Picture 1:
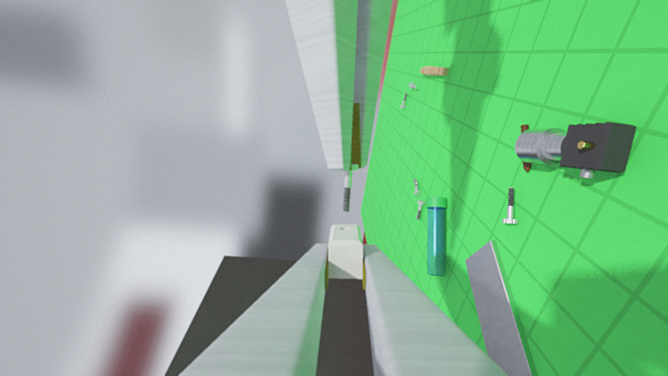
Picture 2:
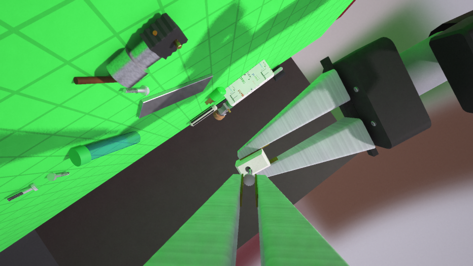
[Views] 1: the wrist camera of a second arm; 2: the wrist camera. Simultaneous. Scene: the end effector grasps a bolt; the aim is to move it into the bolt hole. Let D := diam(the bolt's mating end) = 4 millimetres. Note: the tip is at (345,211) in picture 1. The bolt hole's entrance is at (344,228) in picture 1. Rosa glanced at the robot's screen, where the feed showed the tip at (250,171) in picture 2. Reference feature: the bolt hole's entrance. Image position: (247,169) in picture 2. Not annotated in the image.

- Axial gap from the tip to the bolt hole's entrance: 10 mm
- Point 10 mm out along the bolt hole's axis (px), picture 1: (345,210)

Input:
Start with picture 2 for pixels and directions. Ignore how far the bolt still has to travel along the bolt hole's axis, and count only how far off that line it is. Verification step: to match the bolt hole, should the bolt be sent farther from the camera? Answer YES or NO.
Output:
YES

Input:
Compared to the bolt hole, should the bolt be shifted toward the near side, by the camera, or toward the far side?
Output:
Toward the far side, 2 mm.
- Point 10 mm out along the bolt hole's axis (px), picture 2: (247,172)
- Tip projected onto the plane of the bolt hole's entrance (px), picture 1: (345,230)
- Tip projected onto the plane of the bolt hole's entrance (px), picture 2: (250,167)
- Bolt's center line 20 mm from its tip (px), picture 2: (249,178)
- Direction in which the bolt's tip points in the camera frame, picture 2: [0.11, -0.10, 0.99]
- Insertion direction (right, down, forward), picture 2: [0.06, -0.15, 0.99]

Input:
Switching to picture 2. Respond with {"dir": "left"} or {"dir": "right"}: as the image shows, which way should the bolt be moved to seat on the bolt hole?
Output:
{"dir": "left"}

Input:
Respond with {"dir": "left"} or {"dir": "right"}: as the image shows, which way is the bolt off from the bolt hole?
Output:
{"dir": "right"}
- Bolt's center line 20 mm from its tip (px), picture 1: (348,173)

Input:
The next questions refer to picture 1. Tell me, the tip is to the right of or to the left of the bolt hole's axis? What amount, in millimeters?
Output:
0 mm
